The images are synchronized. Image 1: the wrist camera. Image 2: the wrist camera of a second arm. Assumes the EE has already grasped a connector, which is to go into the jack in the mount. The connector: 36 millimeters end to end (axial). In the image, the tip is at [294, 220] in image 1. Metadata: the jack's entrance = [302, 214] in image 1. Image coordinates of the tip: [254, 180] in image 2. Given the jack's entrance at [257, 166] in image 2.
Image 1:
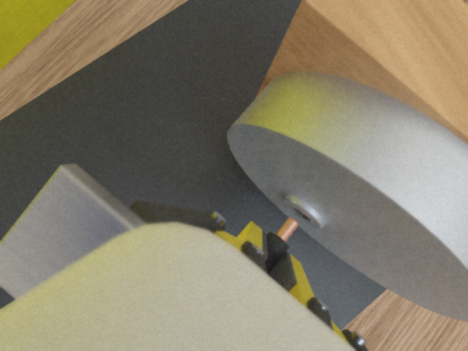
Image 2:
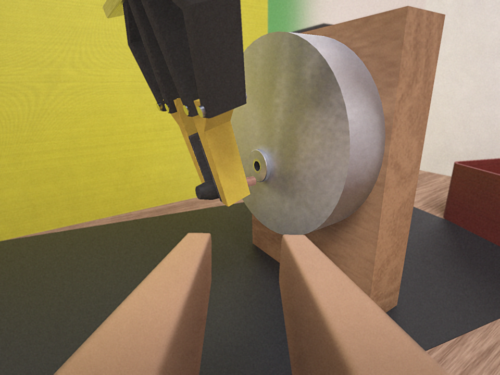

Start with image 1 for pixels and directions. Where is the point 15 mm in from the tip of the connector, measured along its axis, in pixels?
[273, 246]
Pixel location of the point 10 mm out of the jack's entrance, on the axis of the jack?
[287, 232]
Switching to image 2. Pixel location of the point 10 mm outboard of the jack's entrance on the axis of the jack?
[242, 168]
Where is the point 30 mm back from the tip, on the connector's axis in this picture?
[209, 190]
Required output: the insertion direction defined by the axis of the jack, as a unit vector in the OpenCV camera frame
[0.84, -0.19, 0.51]
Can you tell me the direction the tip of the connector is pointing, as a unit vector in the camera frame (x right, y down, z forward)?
[0.84, -0.19, 0.51]
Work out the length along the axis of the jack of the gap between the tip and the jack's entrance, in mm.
2 mm
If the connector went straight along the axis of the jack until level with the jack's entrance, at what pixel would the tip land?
[257, 179]
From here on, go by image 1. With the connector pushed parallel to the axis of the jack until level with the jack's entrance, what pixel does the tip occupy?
[297, 216]
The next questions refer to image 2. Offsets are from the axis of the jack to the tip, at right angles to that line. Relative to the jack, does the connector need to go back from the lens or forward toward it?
Forward toward the lens, 2 mm.
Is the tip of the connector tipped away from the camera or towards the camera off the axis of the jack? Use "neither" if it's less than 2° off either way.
neither
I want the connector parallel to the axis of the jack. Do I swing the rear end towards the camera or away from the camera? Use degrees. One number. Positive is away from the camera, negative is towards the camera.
0
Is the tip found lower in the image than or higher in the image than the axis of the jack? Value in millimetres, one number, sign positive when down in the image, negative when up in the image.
8
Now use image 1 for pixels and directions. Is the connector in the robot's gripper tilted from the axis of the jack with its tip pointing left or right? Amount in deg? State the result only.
0°
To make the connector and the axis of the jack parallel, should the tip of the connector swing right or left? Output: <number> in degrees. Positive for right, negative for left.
0
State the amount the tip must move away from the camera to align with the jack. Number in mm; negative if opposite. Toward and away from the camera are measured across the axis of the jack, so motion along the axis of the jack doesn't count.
-8
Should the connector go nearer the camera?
Yes
